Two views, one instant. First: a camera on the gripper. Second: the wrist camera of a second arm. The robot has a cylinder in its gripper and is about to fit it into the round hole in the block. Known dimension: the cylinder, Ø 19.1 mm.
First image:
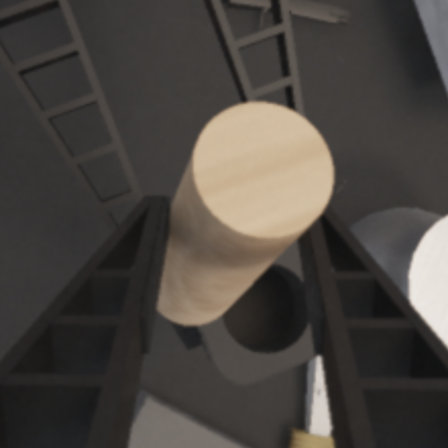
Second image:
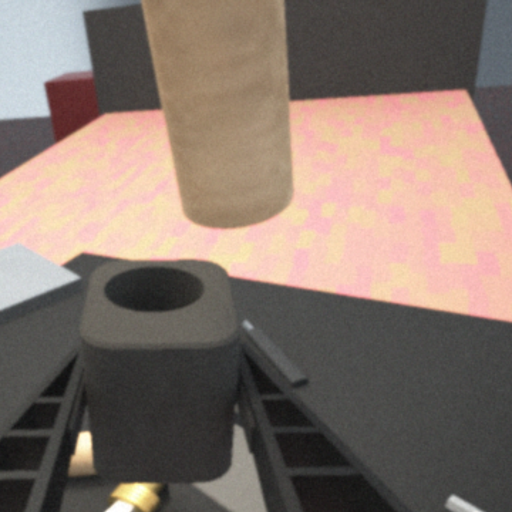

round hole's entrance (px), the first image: (266, 308)
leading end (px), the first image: (191, 278)
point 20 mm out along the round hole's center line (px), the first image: (277, 311)
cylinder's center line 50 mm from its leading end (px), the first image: (238, 207)
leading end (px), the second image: (236, 198)
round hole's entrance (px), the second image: (154, 287)
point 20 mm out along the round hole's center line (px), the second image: (152, 194)
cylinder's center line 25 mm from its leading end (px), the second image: (217, 44)
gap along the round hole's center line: 23.4 mm
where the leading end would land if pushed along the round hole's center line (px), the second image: (230, 317)
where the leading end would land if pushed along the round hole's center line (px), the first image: (187, 278)

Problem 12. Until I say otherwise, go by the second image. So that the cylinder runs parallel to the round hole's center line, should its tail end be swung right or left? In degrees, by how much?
right, 9.9 deg

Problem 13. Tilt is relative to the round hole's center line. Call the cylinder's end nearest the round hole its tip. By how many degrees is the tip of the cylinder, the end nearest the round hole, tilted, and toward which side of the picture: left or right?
9.9° to the right

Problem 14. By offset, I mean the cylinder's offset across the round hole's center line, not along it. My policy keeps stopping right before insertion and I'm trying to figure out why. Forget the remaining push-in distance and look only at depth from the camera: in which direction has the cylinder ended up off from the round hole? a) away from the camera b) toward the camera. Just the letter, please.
b

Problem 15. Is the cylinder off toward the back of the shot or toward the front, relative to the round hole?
Toward the front

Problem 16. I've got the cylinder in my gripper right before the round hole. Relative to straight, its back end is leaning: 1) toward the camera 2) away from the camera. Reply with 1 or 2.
1

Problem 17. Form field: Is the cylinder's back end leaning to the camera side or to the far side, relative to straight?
The back end leans 10.0° to the camera side.

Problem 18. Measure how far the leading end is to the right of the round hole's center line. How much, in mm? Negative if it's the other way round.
15.3

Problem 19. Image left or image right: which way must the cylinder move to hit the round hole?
Image left

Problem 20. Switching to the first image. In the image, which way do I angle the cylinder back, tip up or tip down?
Tip up

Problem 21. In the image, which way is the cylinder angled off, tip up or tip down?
Tip down

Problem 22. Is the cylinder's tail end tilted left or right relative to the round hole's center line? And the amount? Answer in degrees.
right, 6.3 deg

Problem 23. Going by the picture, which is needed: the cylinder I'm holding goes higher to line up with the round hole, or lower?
lower
